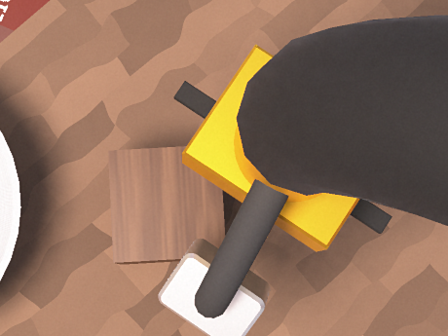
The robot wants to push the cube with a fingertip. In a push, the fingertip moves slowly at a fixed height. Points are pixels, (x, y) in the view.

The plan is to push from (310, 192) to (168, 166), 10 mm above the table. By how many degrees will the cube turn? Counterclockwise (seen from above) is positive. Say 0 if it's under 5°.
51
